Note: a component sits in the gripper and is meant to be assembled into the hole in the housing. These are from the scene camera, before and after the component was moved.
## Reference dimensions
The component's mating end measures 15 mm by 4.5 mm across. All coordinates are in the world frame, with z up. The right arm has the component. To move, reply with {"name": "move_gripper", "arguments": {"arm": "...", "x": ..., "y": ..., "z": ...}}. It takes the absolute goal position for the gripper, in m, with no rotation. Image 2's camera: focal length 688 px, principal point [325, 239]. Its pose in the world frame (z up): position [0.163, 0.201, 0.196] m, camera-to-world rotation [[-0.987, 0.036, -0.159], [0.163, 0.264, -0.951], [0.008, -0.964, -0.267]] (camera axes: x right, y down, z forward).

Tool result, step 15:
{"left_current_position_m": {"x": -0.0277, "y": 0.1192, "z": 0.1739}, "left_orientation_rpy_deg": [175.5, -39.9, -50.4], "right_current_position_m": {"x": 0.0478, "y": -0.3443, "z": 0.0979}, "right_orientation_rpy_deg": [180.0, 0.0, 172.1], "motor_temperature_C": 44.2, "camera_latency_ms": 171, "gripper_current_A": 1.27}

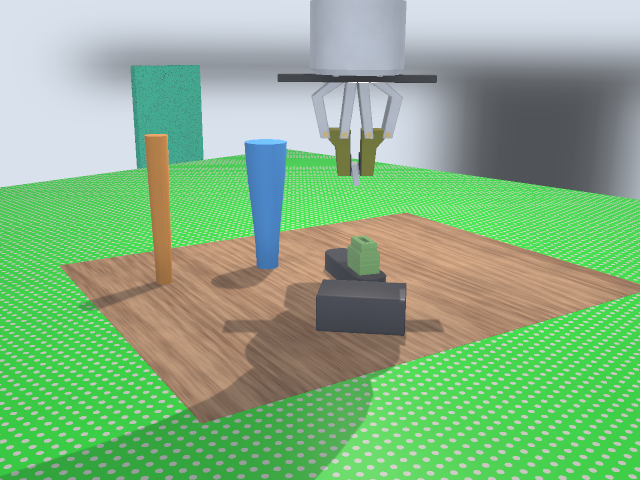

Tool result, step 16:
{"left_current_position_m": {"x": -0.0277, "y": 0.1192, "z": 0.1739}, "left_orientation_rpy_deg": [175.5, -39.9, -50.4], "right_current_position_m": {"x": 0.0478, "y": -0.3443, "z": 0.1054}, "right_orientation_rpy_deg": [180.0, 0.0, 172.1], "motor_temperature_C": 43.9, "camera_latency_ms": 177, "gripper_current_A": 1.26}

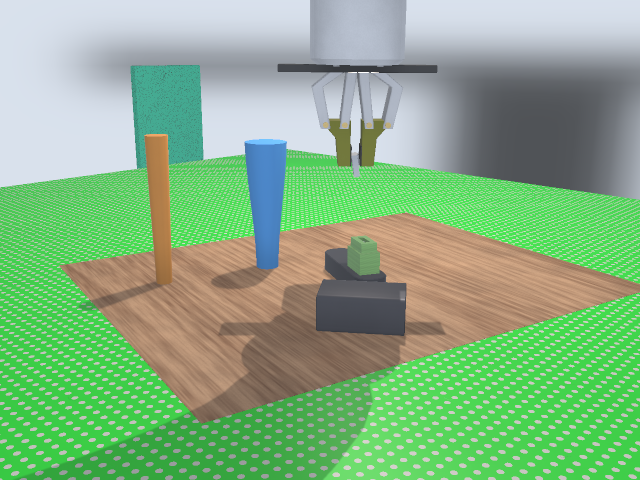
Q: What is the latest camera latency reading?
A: 177 ms
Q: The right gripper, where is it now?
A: {"x": 0.0478, "y": -0.3443, "z": 0.1054}
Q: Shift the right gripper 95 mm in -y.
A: {"name": "move_gripper", "arguments": {"arm": "right", "x": 0.0478, "y": -0.4393, "z": 0.1054}}
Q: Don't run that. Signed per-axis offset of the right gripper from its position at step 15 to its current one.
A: {"x": 0.0000, "y": 0.0000, "z": 0.0075}
